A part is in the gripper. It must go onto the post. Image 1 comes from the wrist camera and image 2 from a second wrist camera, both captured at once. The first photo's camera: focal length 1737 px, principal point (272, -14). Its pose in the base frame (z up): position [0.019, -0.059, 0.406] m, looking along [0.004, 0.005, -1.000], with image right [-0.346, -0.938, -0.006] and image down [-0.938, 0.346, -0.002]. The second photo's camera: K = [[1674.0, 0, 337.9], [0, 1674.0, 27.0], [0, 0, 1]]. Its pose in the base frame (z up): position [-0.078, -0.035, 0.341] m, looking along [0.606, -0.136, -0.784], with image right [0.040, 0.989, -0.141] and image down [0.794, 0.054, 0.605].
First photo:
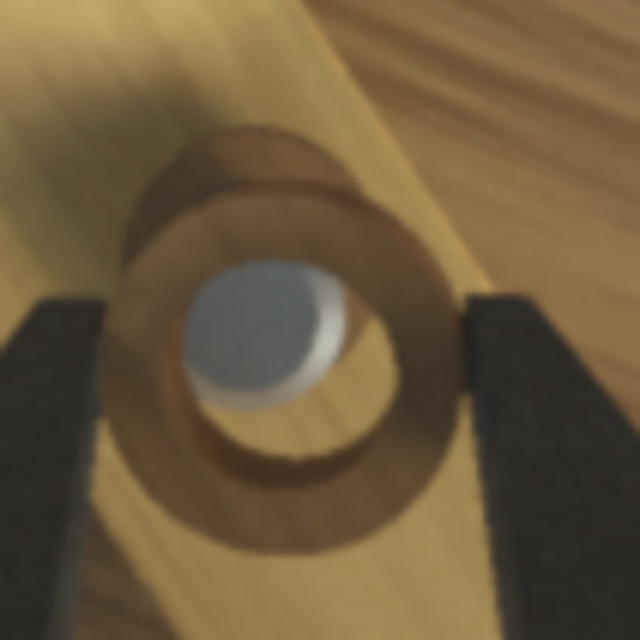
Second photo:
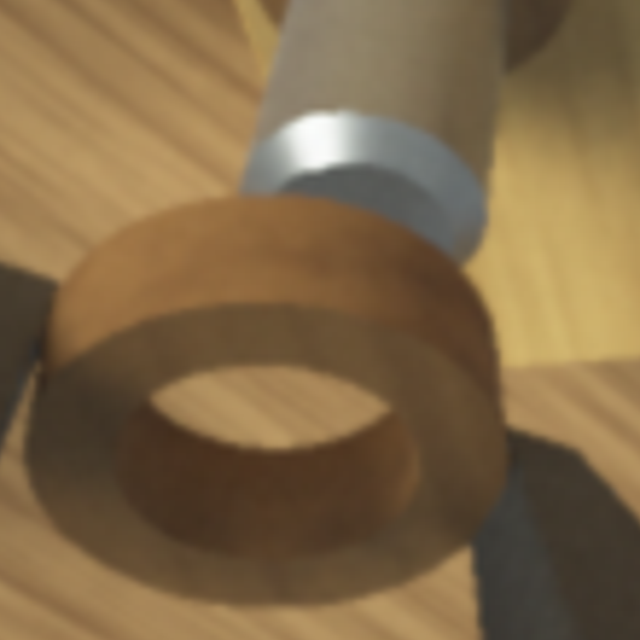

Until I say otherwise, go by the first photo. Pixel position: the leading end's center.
(291, 348)
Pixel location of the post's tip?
(246, 320)
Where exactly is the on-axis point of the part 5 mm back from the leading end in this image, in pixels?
(283, 366)
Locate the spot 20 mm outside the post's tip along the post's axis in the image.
(240, 376)
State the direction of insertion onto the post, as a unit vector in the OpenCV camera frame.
[0.01, 0.00, 1.00]
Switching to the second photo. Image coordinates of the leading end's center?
(271, 355)
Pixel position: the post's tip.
(358, 232)
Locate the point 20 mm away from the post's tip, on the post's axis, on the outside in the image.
(308, 499)
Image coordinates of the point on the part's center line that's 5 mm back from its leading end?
(268, 426)
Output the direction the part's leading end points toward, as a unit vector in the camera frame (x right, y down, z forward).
[0.01, -0.61, 0.79]
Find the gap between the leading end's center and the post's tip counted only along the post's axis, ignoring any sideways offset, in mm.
11.4 mm
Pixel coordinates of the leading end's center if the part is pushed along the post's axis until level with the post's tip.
(303, 215)
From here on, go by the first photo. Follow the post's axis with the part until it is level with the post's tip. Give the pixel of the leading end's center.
(290, 319)
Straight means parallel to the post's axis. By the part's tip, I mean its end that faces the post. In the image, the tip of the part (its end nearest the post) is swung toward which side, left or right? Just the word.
right
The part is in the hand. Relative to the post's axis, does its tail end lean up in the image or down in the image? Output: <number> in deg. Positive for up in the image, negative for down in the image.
-3
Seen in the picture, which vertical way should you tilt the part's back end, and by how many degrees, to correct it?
Up, 3°
